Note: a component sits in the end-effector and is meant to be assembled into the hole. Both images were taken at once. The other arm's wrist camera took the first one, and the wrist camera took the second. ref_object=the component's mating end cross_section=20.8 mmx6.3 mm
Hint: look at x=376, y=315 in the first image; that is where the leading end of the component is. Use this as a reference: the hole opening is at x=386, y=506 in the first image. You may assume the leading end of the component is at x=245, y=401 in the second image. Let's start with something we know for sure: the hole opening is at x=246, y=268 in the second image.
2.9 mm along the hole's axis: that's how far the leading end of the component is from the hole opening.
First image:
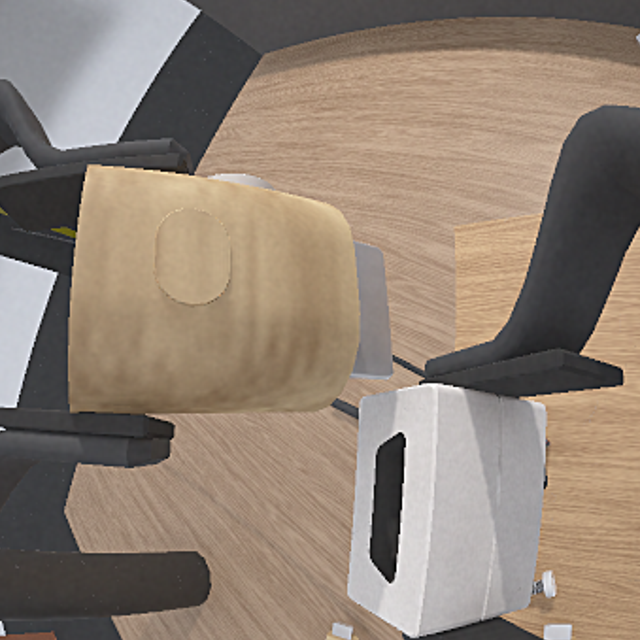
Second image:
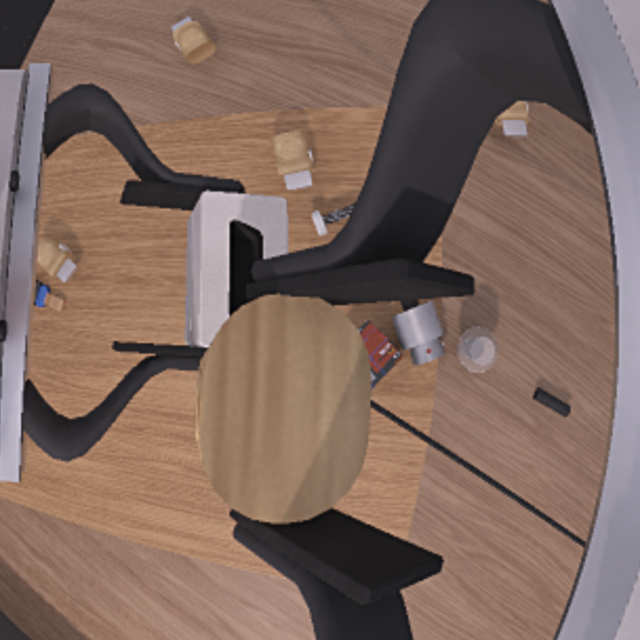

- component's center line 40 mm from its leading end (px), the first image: x=99, y=288
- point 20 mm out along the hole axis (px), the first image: x=258, y=507
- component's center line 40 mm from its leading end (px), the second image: x=284, y=408
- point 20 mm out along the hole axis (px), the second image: x=273, y=252
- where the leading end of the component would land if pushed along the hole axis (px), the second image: x=242, y=399
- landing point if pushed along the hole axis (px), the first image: x=392, y=318
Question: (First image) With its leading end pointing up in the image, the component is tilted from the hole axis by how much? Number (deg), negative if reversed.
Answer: 4.6
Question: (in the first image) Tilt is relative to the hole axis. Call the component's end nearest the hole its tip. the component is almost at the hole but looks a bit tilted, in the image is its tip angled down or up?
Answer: its tip is angled up.
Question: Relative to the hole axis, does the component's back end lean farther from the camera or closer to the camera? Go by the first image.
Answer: closer
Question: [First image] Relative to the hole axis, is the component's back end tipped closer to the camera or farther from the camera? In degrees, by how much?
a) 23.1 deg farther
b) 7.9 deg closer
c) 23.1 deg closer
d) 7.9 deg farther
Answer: b
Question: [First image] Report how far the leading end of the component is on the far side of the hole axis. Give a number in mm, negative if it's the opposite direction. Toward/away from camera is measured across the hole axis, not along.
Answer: 4.0
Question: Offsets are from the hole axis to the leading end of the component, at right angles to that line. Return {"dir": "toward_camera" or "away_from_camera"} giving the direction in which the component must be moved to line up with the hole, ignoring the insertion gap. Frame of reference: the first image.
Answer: {"dir": "toward_camera"}
